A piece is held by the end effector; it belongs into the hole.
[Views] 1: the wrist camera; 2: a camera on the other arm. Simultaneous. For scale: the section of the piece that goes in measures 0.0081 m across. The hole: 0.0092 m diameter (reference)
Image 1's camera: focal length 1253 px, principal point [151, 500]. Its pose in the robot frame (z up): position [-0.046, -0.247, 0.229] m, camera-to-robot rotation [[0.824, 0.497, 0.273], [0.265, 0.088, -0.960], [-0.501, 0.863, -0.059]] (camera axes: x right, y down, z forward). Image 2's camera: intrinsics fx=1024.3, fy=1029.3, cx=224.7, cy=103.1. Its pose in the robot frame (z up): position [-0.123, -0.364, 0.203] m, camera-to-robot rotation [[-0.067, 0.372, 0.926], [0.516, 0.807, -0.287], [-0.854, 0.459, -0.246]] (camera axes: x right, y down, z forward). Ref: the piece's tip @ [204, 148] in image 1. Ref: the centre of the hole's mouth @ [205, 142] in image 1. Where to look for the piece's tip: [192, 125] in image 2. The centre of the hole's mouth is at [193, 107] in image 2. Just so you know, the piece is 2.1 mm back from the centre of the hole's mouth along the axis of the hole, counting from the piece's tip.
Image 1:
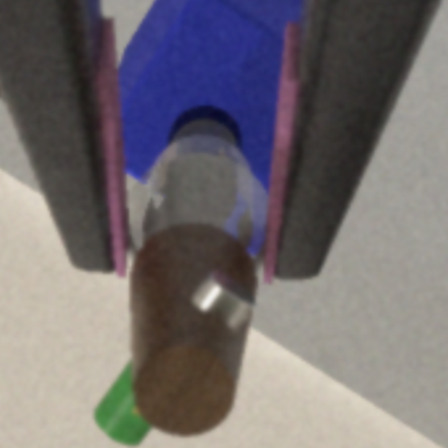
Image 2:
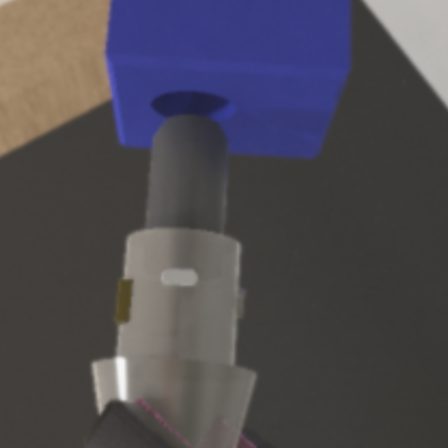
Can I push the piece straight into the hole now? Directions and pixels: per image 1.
Yes. It's lined up and straight, so guide it straight in.
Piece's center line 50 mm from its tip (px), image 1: [188, 334]
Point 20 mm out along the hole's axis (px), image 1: [200, 202]
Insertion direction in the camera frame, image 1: [0.06, -0.56, 0.83]
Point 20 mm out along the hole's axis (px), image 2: [180, 292]
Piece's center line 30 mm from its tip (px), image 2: [171, 417]
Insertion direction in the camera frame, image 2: [0.05, -0.93, 0.38]
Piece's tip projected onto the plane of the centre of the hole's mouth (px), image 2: [193, 107]
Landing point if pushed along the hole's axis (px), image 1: [205, 142]
